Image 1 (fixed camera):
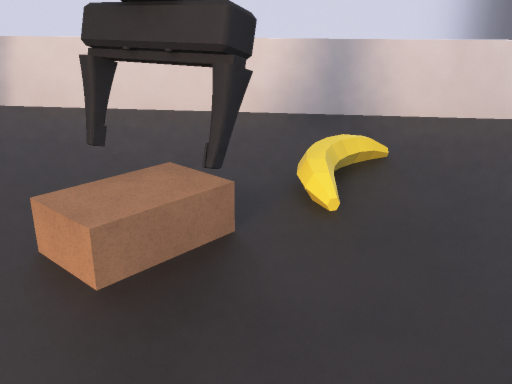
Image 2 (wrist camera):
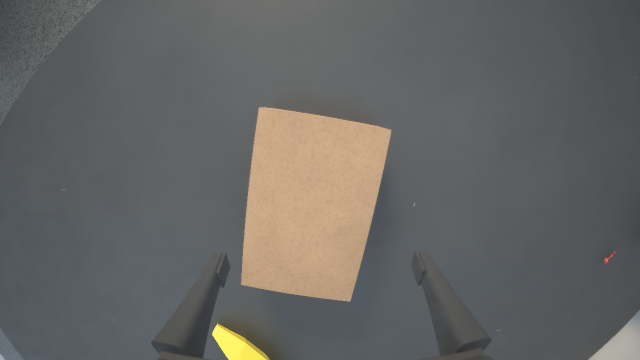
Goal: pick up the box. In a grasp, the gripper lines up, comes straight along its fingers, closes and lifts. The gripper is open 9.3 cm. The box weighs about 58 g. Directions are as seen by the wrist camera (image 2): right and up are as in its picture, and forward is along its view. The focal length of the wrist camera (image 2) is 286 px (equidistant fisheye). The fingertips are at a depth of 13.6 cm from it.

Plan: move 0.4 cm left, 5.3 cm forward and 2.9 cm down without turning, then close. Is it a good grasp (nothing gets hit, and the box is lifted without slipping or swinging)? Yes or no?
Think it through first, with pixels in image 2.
Open fingertips: (249, 278) and (381, 278)
Their height above the table: 0.6 cm
Way in: clear.
The fingers overlap it by 0.8 cm from their tips.
They only catch its edge, so the first finger pushes it aside.
Answer: No
